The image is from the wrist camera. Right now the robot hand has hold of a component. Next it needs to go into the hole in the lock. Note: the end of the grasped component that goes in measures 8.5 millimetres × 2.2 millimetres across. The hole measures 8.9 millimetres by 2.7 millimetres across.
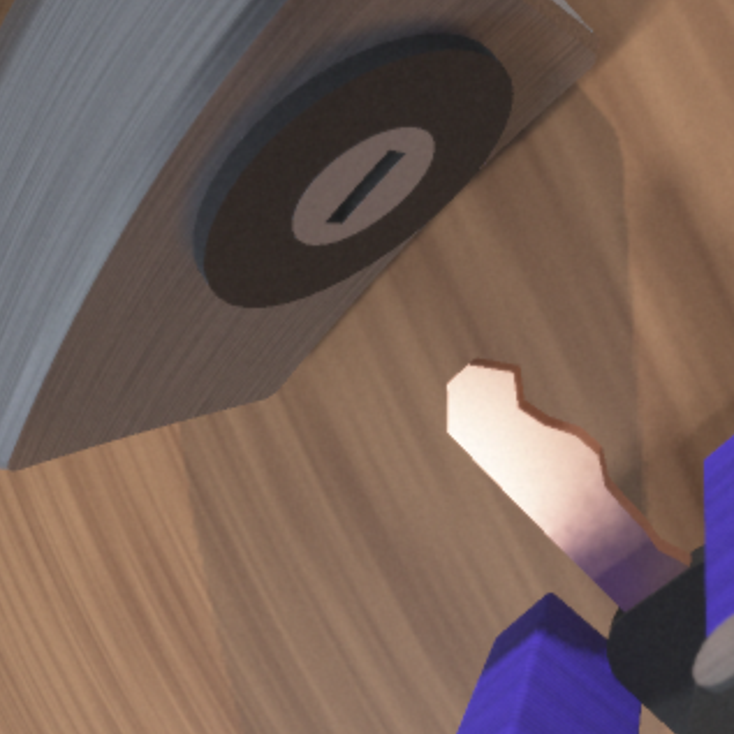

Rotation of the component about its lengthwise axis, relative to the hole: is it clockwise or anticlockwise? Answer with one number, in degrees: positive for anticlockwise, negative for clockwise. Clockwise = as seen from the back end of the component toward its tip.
-1.6
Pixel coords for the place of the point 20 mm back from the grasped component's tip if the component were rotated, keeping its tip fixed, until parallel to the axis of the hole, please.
(607, 562)
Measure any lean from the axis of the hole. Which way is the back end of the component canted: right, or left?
It's canted right.
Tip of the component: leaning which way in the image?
Left
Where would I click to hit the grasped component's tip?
(461, 371)
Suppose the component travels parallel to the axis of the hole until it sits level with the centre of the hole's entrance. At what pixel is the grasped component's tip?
(344, 210)
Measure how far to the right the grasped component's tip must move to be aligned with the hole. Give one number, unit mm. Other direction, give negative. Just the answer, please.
2.6
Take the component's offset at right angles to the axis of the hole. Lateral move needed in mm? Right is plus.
2.6 mm
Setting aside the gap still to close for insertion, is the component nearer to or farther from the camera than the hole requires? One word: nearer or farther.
farther
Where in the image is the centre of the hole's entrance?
(364, 187)
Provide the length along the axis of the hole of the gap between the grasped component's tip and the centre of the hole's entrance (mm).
18.7
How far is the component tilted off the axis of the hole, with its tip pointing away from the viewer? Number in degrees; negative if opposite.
-12.5
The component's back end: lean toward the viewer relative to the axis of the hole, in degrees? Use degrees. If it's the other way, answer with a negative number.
-12.5
